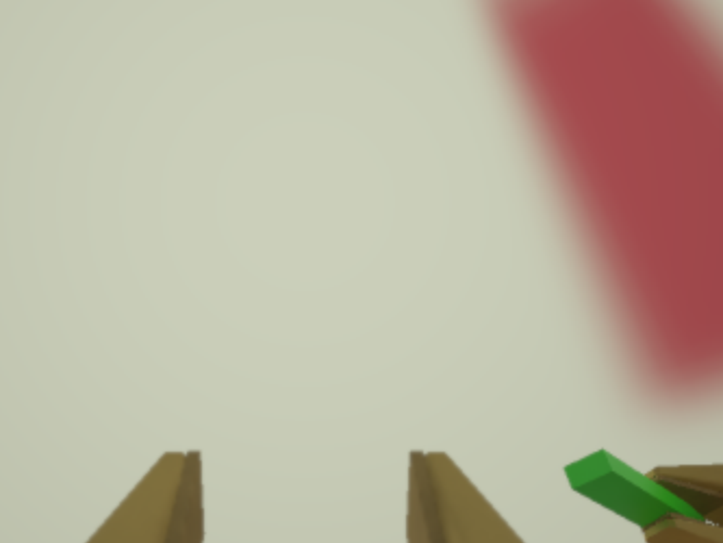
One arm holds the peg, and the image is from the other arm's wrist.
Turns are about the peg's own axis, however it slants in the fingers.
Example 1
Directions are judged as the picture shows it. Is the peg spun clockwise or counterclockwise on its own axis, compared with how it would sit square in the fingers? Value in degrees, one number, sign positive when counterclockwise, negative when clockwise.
8
